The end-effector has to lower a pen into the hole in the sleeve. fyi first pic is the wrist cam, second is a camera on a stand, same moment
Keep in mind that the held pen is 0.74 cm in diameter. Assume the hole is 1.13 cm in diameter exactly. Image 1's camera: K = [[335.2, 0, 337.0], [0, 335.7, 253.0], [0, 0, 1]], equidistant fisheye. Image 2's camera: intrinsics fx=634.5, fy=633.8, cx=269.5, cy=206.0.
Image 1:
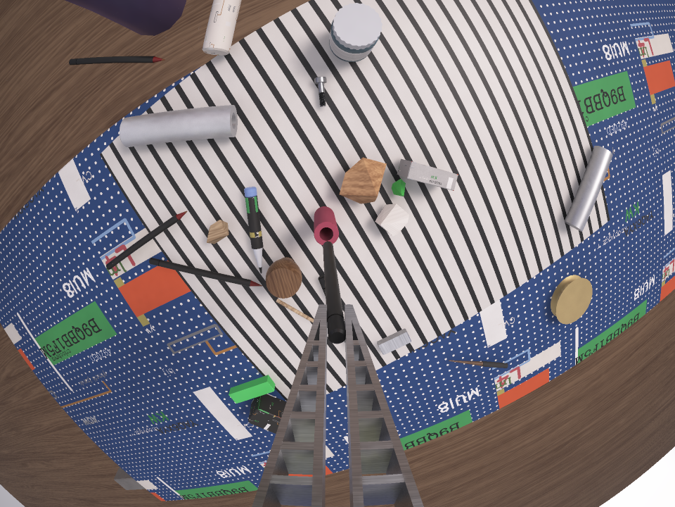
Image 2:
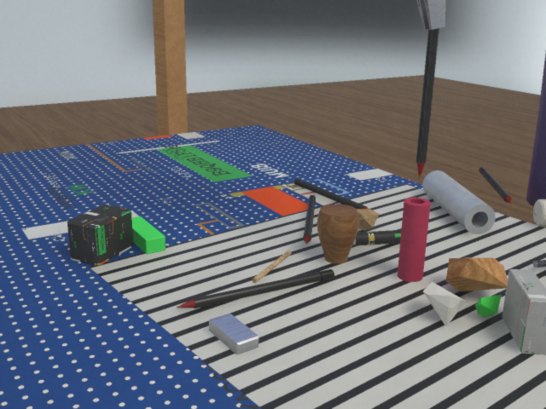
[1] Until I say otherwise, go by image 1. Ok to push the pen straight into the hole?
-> Yes. It's lined up and straight, so guide it straight in.
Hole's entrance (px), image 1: (326, 234)
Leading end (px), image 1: (327, 241)
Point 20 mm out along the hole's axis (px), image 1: (327, 241)
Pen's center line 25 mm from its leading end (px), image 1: (328, 251)
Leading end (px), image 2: (419, 178)
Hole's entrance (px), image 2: (417, 201)
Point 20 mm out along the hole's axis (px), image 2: (419, 176)
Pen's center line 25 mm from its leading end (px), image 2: (422, 146)
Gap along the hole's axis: 18.6 mm
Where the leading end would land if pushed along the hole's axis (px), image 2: (417, 201)
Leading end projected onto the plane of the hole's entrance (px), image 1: (326, 234)
